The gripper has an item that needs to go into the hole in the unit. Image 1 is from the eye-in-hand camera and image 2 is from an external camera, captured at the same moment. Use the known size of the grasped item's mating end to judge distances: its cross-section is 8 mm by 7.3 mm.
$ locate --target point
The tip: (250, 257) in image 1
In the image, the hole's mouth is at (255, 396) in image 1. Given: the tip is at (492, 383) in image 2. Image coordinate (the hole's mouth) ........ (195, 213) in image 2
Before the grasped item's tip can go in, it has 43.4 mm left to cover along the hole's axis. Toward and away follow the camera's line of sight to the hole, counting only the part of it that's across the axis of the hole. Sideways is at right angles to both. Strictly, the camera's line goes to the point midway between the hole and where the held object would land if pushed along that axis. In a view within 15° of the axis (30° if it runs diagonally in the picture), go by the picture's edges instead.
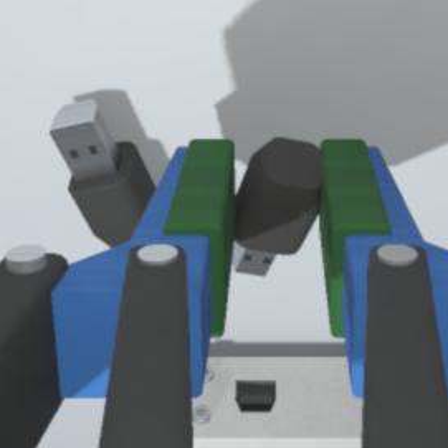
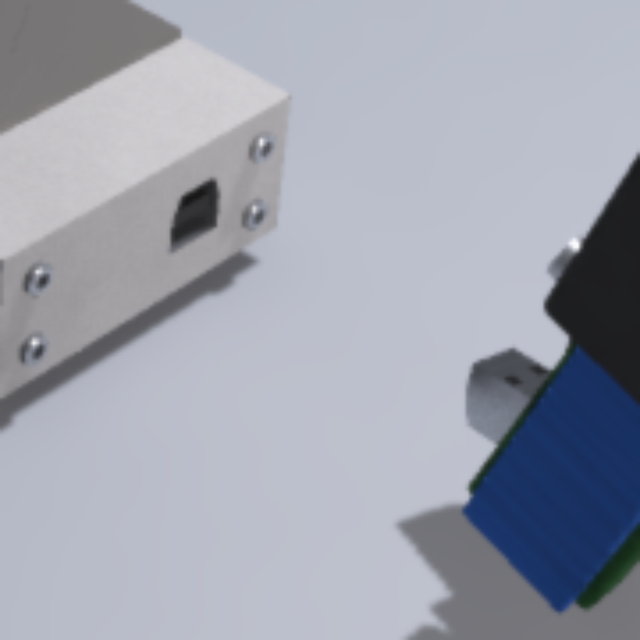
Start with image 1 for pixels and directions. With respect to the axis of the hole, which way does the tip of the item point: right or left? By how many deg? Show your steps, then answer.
Tip at (250, 257)
20 mm back along its center line: (279, 196)
If it were straight, that would be at (248, 174)
The difference has a component of 30.0 px right
At about 6.03 px/mm, that's 30.0 / 6.03 = 5.0 mm
Its rear end leans asin(5.0 / 20) = 14° that way, so its tip points left
Answer: 14° left

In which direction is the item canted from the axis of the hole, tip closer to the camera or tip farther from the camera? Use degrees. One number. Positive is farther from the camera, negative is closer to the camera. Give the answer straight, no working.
+13

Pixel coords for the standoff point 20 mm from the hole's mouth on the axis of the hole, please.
(254, 336)

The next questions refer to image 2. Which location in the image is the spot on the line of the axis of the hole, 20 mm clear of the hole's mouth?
(325, 291)

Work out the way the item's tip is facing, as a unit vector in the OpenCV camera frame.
[-0.47, -0.21, 0.86]

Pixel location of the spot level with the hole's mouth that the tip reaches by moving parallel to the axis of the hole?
(197, 207)

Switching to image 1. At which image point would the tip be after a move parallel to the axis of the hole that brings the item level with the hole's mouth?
(254, 399)
